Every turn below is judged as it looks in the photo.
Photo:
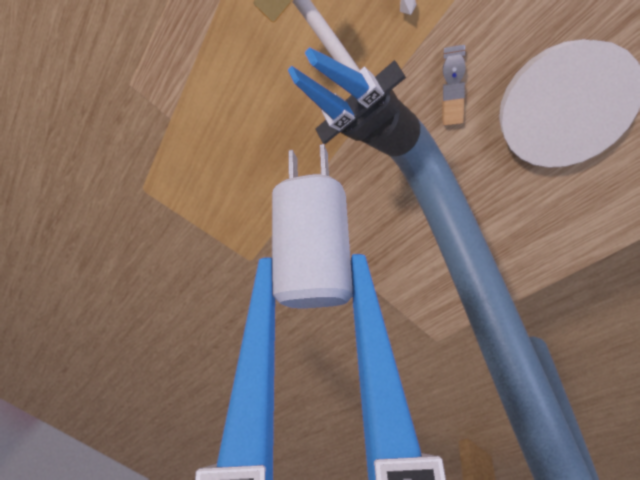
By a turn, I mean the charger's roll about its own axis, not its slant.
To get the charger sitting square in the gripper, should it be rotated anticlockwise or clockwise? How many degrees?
14.9 degrees clockwise
